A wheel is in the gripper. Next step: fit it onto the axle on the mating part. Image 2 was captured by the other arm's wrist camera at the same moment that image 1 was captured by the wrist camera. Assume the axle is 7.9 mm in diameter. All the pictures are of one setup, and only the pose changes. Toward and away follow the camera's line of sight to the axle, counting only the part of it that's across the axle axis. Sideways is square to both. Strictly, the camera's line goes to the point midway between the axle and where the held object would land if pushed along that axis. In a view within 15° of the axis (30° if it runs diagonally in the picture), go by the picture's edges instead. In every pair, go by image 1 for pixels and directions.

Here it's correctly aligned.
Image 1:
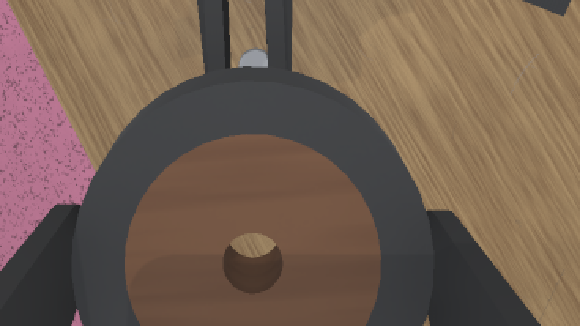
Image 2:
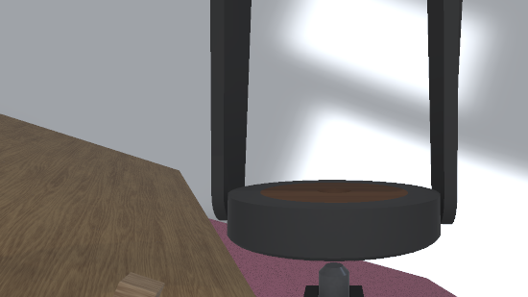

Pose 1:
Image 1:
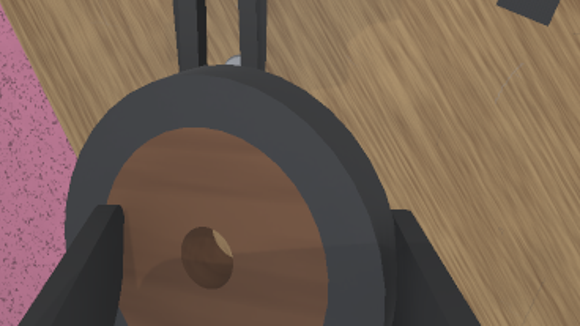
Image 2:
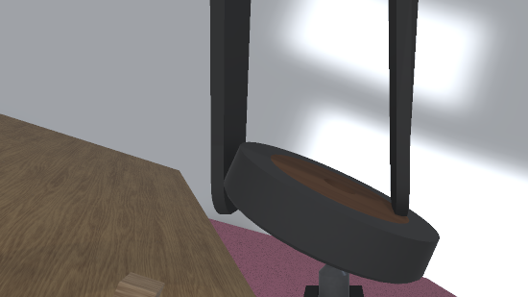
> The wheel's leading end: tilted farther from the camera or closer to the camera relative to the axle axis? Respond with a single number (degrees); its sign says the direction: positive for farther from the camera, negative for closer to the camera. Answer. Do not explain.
0

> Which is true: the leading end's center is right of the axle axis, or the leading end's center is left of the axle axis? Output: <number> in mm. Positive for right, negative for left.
2

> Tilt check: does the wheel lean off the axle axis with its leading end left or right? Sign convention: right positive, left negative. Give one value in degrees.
24
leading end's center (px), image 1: (236, 230)
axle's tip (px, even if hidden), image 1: (223, 214)

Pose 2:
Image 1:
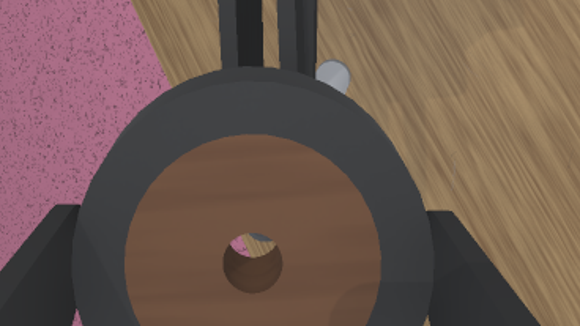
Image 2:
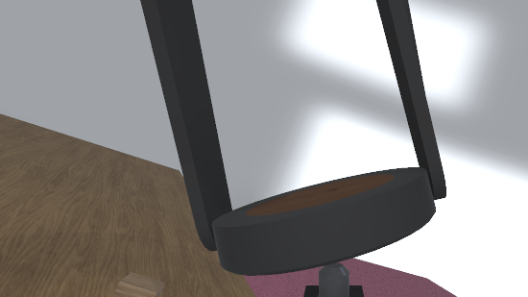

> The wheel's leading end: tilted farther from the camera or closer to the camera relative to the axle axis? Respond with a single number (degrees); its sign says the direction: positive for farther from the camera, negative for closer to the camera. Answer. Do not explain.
6

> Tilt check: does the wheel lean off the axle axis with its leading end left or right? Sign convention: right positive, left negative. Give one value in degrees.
-12
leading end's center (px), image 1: (253, 229)
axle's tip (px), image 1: (260, 224)

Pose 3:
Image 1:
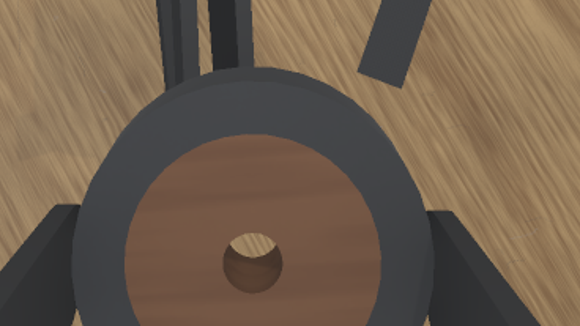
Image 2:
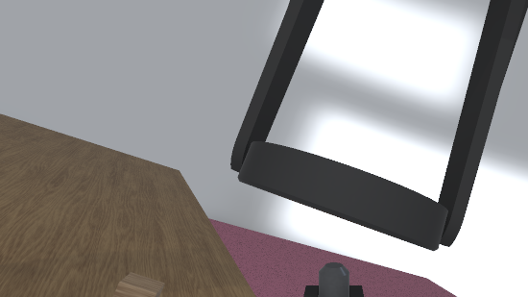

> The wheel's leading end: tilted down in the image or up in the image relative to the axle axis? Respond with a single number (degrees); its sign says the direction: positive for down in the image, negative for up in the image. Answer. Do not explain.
-12

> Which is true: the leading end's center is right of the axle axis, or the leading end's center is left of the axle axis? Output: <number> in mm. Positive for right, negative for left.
0

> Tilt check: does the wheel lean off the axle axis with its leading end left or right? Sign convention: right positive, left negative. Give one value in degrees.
18
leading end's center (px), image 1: (253, 229)
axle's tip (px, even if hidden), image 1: (232, 210)

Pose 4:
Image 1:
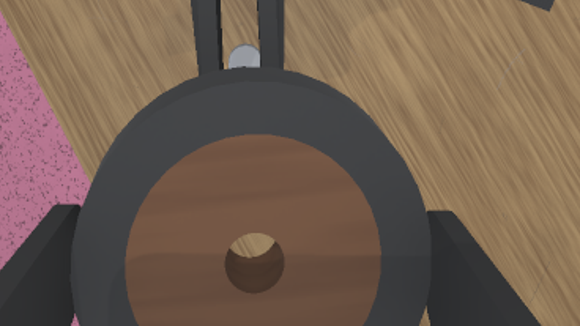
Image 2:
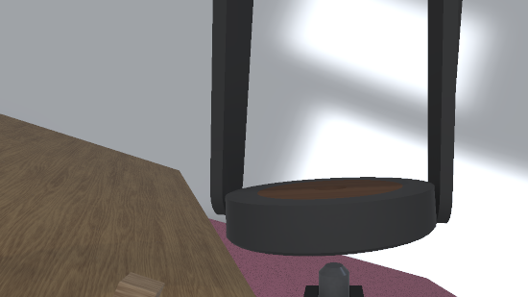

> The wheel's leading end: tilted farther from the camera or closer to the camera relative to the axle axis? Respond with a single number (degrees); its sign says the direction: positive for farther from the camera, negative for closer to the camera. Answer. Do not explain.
0

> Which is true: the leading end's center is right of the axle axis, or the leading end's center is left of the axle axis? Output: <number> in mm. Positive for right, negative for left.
1

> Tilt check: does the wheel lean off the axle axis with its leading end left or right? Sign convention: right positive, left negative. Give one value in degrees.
-3
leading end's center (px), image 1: (250, 229)
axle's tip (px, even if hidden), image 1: (246, 196)

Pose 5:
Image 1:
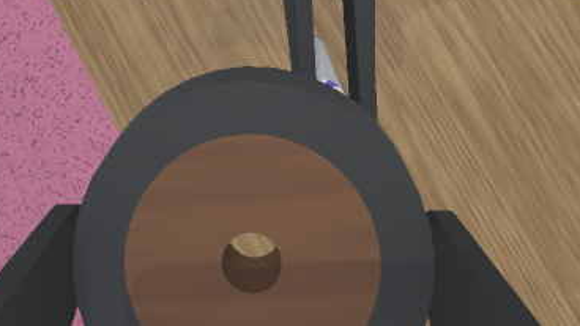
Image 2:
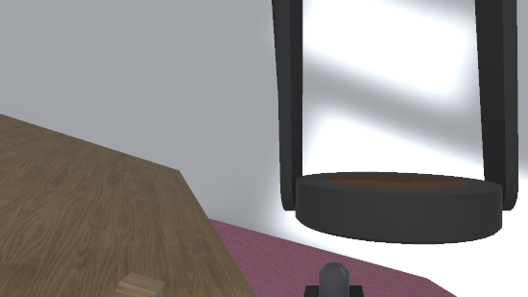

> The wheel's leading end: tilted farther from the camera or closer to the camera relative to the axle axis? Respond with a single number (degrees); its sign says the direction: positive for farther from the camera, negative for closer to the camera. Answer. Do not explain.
0

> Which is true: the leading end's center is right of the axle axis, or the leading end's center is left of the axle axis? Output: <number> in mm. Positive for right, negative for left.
-16

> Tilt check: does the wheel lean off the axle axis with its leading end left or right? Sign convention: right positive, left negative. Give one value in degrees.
1
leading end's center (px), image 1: (254, 229)
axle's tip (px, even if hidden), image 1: (345, 174)
